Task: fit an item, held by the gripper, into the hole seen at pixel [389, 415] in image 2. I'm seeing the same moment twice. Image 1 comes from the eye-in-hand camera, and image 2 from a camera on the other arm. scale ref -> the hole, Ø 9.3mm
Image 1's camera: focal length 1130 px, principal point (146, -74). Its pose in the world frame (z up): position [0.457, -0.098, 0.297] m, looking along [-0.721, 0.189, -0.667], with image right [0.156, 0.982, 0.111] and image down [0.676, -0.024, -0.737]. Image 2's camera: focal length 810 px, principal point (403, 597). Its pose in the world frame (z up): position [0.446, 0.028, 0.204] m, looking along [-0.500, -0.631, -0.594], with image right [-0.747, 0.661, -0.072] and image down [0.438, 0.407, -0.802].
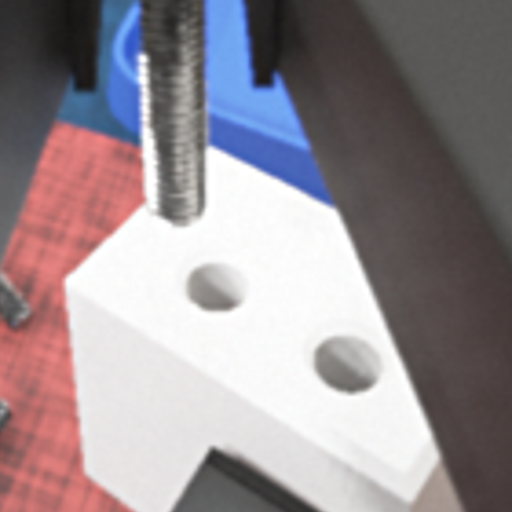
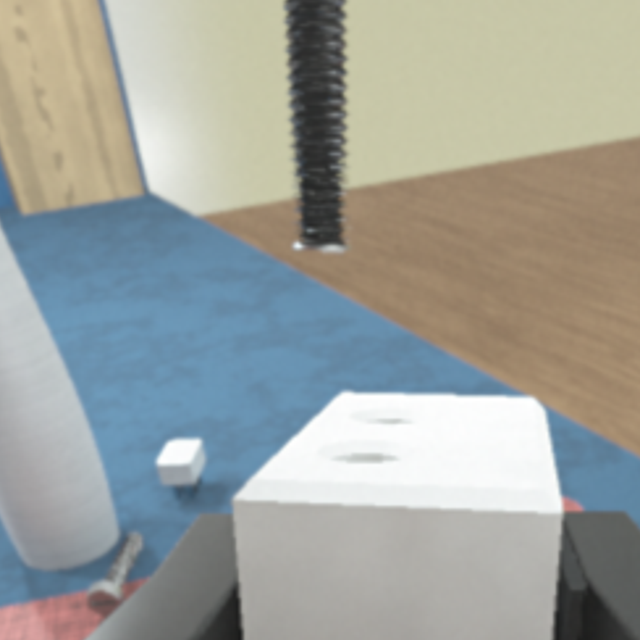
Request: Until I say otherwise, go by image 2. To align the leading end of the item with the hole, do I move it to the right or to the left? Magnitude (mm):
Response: Right, 9.0 mm
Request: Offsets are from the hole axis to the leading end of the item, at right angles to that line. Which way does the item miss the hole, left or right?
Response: left
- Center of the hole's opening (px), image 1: (217, 280)
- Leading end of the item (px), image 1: (177, 207)
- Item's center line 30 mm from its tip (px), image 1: (172, 14)
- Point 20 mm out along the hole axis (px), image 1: (217, 176)
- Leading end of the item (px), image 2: (322, 250)
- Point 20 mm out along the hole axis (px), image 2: (389, 267)
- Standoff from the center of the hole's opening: 22.1 mm
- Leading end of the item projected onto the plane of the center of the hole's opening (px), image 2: (327, 414)
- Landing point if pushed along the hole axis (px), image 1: (180, 323)
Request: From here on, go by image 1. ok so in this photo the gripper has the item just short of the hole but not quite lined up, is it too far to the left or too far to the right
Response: too far to the left
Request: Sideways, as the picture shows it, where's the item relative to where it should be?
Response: Too far left
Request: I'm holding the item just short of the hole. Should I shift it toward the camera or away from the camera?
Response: I should shift it away from the camera.
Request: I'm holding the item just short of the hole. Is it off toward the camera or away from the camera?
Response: It's off toward the camera.
